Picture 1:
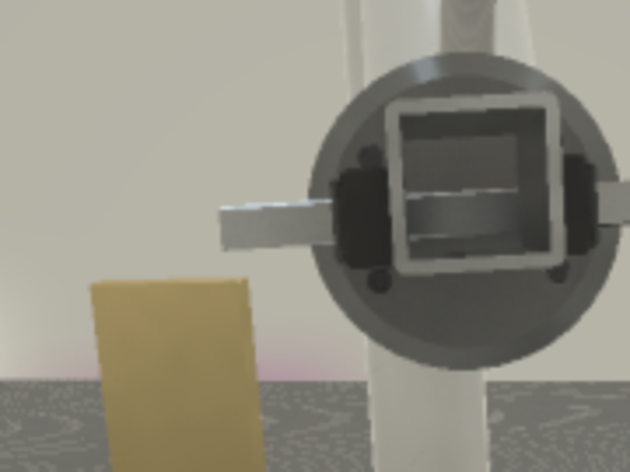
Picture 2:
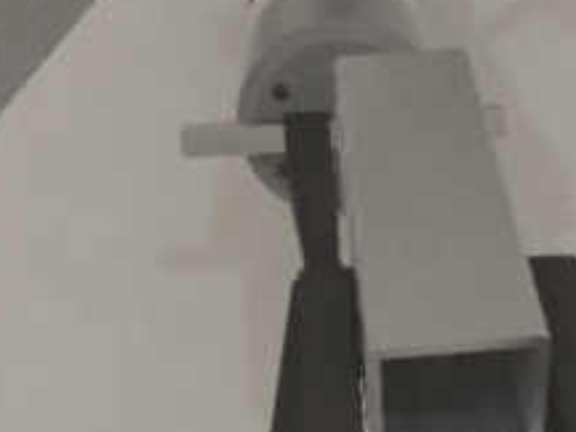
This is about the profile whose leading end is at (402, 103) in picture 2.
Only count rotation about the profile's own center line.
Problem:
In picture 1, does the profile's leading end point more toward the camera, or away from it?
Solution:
Toward
